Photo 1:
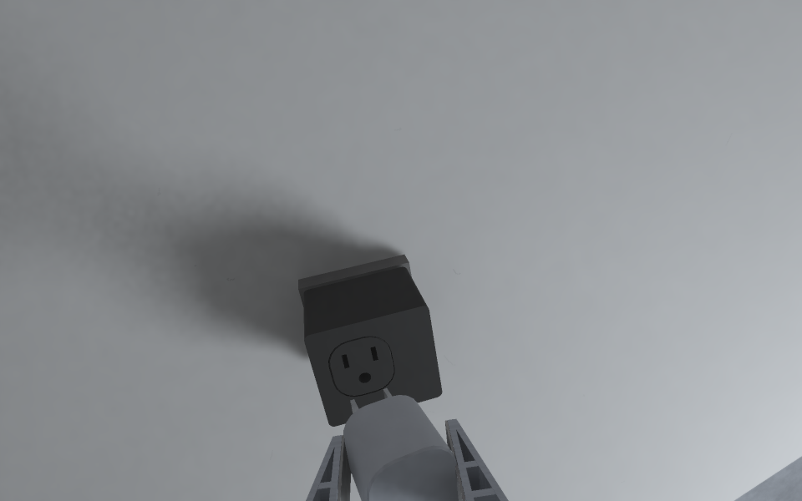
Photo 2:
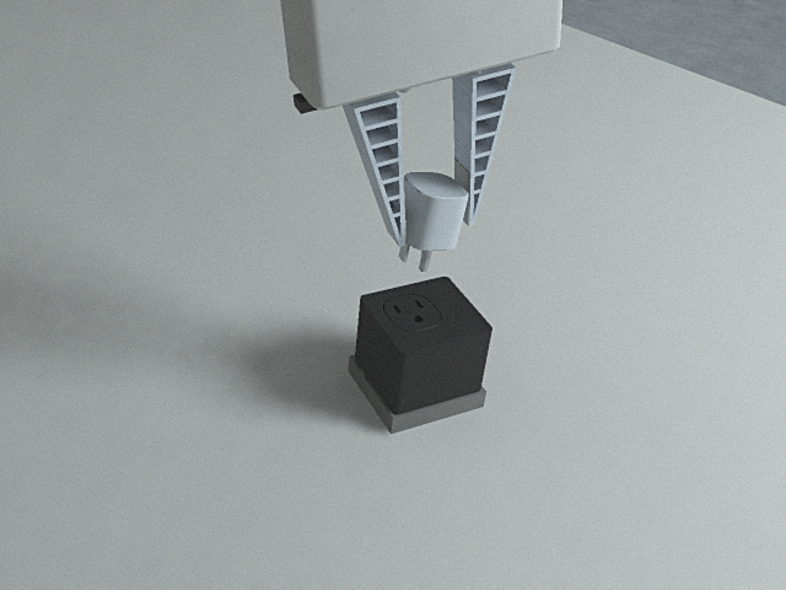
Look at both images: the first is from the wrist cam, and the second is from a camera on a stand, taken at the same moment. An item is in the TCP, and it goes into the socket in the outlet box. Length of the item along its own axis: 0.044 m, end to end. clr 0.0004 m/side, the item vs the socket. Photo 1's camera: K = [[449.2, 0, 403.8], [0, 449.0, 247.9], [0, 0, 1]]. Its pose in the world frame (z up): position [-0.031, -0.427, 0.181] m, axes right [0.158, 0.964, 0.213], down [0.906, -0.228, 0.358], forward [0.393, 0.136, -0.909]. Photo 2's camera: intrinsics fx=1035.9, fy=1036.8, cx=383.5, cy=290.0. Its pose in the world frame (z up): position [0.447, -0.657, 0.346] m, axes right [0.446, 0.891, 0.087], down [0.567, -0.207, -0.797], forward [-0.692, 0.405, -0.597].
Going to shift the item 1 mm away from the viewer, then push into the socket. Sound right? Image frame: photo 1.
Not yet. Tilt the item's rear end 10° to the left and 6° away from the viewer, pivoting on its leading end. Turn it 3° anticlockwise, as seen from its rear end. Then make that move, and push it straight in.
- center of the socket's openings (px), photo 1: [362, 367]
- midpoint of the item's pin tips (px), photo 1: [372, 412]
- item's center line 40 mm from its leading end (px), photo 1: [411, 489]
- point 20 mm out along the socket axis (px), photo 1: [368, 397]
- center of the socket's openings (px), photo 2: [412, 312]
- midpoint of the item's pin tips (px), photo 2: [417, 264]
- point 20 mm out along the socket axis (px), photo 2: [416, 281]
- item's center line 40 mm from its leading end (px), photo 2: [434, 191]
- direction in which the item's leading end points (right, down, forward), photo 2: [-0.19, 0.87, 0.45]
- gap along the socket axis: 30 mm
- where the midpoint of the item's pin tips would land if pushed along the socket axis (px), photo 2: [411, 311]
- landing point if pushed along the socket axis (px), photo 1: [361, 365]
